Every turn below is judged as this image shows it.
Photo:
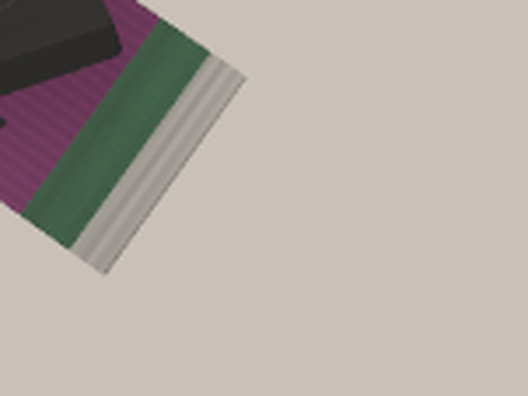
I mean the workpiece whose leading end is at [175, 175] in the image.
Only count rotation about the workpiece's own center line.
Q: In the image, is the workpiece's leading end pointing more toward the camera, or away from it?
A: toward

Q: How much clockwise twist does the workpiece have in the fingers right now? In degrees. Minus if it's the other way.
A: -18
